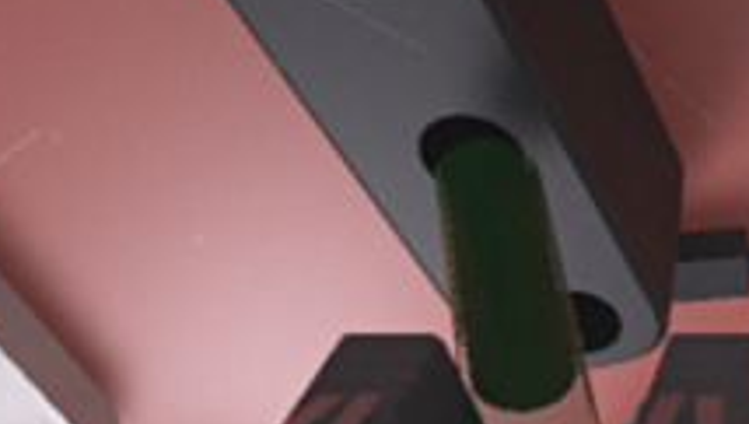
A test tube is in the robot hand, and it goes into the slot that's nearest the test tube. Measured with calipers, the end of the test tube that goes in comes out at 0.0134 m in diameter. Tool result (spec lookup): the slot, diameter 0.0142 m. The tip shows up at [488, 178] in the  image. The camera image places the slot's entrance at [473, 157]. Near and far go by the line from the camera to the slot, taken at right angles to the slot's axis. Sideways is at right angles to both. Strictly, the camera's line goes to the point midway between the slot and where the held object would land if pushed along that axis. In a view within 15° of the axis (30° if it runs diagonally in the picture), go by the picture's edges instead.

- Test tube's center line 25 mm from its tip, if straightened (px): [453, 296]
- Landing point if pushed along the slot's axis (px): [496, 153]
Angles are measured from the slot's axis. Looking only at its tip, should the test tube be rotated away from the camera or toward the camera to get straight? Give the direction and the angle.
Toward the camera, 10.5°
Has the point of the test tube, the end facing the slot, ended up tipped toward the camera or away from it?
Away from it
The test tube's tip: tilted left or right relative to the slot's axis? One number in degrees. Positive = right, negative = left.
-11.7
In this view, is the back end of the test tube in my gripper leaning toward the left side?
No
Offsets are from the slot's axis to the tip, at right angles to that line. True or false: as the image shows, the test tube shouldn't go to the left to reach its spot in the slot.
False
